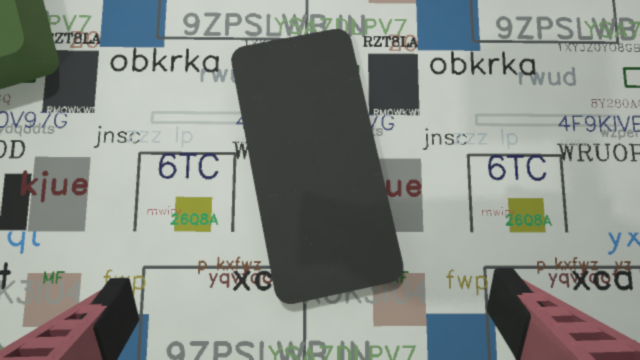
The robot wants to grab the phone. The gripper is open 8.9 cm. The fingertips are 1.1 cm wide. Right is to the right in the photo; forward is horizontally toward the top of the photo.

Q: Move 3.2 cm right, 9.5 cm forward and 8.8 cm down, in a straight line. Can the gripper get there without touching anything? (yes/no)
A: yes

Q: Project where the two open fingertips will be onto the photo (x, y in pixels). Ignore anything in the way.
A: (289, 74) and (463, 72)
